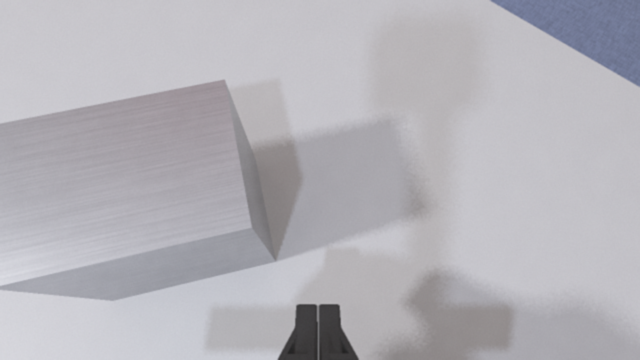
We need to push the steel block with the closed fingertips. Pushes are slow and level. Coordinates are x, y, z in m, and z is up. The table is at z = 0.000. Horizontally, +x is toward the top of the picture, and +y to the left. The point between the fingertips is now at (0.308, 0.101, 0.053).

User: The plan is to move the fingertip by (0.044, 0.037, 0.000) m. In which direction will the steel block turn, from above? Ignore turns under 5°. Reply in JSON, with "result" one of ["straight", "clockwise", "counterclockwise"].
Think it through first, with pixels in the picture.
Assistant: The push goes from (318, 320) to (226, 204).
In the picture, it goes mostly up.
The center of mass is at (161, 205). Projected to the push's height, it's at (147, 195).
The push's line passes right of the center of mass.
Pushing up, right of the center of mass, turns it counterclockwise.
Answer: {"result": "counterclockwise"}
